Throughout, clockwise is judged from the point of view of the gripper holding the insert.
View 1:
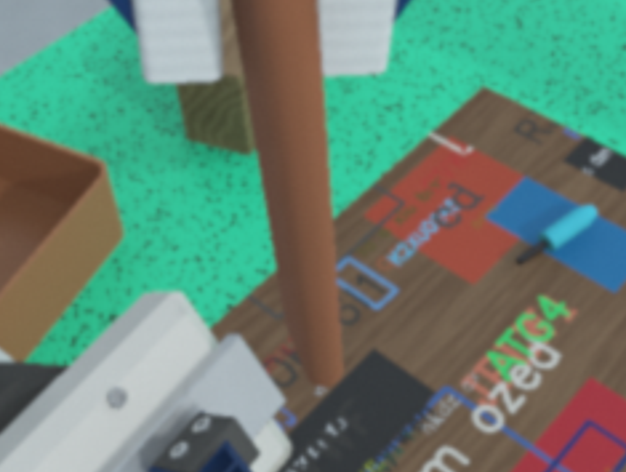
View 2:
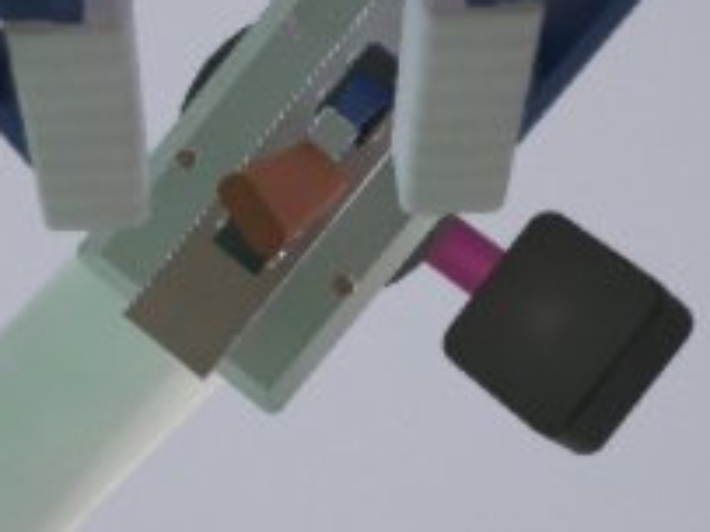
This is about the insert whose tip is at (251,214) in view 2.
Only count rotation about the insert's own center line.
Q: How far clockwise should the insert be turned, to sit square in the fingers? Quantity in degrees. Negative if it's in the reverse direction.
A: 17
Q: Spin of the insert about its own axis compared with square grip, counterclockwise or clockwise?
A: Counterclockwise
